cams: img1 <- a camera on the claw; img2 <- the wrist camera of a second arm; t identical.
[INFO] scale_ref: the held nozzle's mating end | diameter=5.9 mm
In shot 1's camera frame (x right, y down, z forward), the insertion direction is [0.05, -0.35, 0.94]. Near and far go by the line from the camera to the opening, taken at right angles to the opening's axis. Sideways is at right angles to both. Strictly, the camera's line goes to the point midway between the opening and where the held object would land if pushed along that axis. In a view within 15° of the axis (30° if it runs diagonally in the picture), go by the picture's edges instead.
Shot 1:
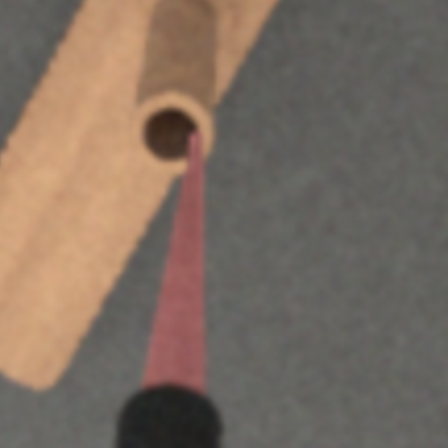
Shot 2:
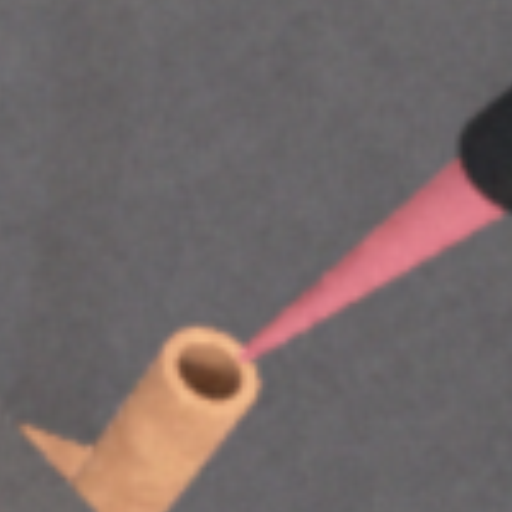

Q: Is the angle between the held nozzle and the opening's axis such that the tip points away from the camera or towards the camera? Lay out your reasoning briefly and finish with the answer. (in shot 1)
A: If it were straight, the held nozzle would be seen about 16° from end-on
It's seen about 27° from end-on
Its back end leans 27 - 16 = 11° away from the camera, so its tip points towards the camera
So: Towards
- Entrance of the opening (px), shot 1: (170, 134)
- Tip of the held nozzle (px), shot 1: (197, 135)
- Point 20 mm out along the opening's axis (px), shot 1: (164, 189)
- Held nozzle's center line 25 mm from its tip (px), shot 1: (186, 249)
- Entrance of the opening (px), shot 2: (209, 371)
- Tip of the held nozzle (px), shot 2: (242, 357)
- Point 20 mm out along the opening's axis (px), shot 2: (283, 272)
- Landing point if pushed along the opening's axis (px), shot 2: (237, 364)
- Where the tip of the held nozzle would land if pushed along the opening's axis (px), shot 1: (197, 131)

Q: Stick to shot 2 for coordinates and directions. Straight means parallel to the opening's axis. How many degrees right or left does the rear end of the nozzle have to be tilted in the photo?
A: 7° left.
